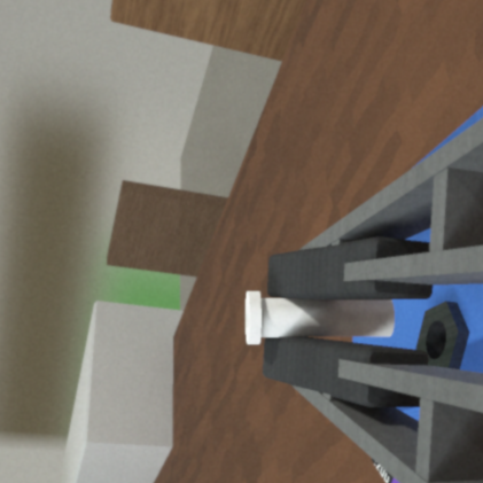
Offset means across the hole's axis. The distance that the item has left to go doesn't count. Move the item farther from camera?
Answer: No

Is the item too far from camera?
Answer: Yes

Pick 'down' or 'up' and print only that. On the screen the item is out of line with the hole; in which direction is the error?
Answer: up

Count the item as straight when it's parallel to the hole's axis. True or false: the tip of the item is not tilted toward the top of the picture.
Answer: False

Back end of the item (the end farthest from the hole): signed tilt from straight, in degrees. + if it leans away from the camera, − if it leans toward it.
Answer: 11°

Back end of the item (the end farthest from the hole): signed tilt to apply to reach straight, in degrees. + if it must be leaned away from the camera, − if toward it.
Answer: -11°

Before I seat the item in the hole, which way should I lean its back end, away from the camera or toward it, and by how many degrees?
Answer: Toward the camera, by 11 degrees.
